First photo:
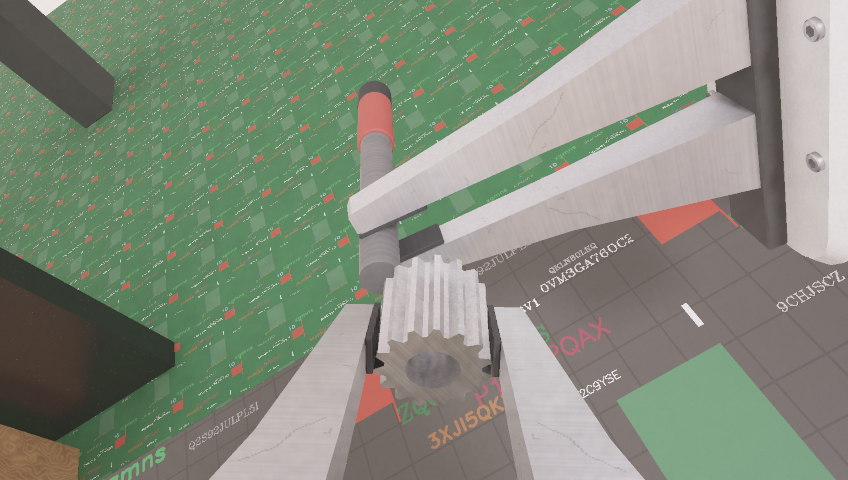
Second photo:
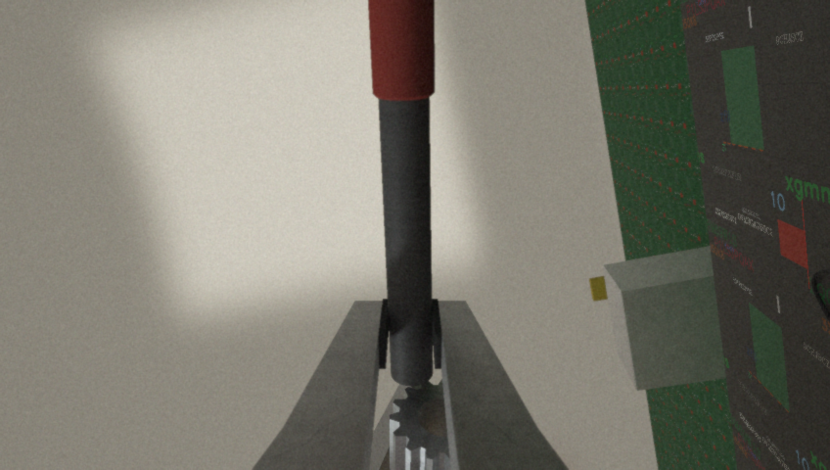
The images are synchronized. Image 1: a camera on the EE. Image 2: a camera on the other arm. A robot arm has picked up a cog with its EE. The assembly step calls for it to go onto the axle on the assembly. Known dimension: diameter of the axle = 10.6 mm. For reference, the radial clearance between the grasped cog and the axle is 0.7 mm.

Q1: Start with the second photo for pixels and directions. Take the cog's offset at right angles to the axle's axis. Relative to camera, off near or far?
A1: Near
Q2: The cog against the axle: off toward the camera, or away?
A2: toward the camera
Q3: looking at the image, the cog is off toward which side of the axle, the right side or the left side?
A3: the right side
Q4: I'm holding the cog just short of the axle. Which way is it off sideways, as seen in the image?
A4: Right.
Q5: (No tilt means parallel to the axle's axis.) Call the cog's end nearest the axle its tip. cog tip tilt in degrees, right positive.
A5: 2
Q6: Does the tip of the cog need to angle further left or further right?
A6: Further left
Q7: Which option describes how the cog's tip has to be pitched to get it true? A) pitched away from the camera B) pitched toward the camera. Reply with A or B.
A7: A
